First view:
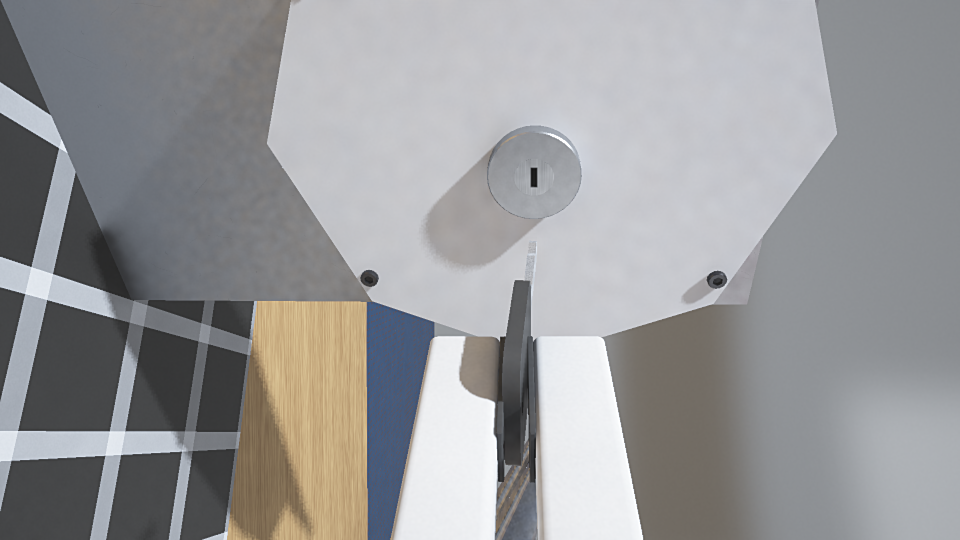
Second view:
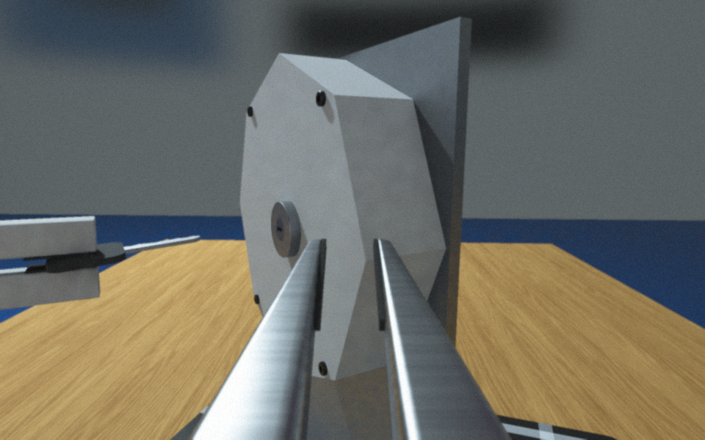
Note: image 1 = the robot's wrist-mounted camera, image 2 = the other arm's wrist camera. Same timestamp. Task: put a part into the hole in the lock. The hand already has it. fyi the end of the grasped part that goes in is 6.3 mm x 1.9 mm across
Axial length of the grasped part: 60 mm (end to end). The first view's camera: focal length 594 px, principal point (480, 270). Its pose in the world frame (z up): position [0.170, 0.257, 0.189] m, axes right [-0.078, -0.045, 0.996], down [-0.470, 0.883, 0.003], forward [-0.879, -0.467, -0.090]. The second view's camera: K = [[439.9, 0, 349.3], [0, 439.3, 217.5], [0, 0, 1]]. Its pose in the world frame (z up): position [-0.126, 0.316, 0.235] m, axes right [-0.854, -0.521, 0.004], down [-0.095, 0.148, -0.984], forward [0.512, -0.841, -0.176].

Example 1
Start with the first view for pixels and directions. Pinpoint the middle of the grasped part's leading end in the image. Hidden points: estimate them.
(533, 243)
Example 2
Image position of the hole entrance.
(534, 177)
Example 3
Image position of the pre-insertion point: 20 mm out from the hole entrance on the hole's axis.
(533, 206)
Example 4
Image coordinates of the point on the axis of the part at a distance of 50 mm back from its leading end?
(516, 385)
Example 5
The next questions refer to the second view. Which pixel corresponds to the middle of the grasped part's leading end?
(199, 238)
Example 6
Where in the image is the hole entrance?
(279, 229)
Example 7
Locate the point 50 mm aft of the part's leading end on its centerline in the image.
(75, 258)
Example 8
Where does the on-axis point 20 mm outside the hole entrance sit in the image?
(241, 233)
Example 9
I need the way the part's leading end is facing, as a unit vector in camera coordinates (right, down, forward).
[0.86, -0.14, 0.49]
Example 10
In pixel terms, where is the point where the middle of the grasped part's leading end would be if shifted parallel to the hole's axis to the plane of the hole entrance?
(280, 230)
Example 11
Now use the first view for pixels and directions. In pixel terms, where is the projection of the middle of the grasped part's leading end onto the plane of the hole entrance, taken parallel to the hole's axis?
(533, 179)
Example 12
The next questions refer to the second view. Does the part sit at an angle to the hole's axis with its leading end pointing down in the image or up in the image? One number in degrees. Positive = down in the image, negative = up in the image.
-3.7
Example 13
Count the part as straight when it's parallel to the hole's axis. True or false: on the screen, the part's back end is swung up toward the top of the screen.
False
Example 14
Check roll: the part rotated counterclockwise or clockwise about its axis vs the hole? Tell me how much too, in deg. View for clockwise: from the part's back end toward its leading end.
0.0 deg
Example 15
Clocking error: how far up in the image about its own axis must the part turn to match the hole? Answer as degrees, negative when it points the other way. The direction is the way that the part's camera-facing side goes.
0.0
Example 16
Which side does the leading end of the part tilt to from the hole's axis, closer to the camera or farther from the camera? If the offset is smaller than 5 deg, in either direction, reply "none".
none
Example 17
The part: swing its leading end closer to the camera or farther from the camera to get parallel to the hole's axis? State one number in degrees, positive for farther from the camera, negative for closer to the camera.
-1.0
